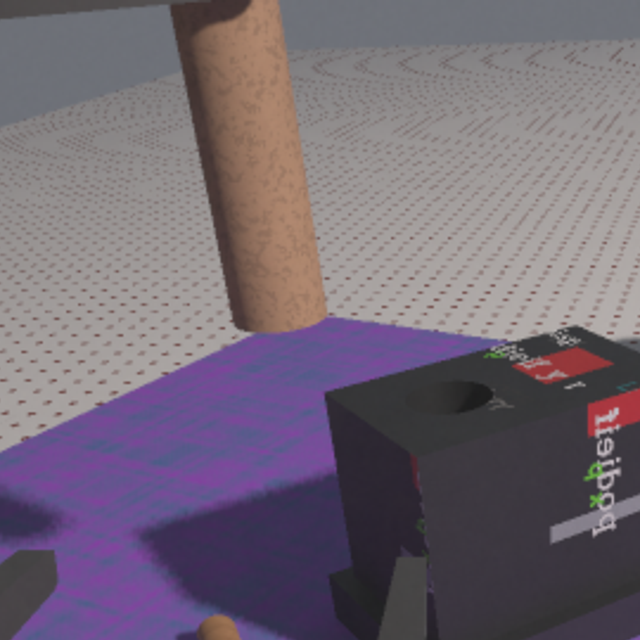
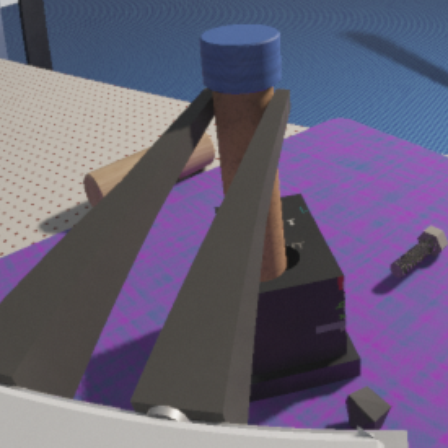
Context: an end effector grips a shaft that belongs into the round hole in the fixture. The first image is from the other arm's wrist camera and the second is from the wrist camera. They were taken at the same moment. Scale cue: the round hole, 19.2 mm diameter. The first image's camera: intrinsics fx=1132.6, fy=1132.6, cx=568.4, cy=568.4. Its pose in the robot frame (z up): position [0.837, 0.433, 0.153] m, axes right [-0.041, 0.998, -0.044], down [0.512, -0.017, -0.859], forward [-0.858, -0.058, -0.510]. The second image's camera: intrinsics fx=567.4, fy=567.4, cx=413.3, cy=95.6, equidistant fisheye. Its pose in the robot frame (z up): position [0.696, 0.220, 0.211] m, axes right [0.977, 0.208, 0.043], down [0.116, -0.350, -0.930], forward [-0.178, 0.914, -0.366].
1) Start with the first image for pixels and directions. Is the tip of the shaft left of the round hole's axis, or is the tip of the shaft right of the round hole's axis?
Left

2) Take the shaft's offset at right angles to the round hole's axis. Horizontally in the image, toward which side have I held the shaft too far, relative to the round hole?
The left.

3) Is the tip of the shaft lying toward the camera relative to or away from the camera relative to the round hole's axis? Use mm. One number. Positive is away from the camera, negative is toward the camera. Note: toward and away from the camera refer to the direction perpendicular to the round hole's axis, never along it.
-1

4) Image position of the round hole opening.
[449, 397]

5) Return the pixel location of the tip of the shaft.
[280, 317]

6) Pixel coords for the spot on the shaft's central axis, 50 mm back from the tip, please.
[232, 49]

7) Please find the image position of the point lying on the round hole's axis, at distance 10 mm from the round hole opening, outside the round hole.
[444, 353]

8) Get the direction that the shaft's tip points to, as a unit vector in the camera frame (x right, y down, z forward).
[0.04, 0.86, 0.51]

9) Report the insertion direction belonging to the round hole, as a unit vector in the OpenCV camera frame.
[0.04, 0.86, 0.51]

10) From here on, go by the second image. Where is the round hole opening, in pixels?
[277, 257]

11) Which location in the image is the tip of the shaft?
[260, 265]

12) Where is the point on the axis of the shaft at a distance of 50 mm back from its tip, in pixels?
[246, 140]

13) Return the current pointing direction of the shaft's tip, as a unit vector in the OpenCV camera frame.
[-0.04, 0.93, 0.37]

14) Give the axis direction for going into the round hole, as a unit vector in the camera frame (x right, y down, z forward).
[-0.04, 0.93, 0.37]

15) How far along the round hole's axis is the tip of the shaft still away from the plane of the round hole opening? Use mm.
22 mm

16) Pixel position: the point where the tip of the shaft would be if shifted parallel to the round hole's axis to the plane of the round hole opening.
[266, 309]

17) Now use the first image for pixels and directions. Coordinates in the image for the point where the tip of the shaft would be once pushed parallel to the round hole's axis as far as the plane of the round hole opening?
[298, 416]
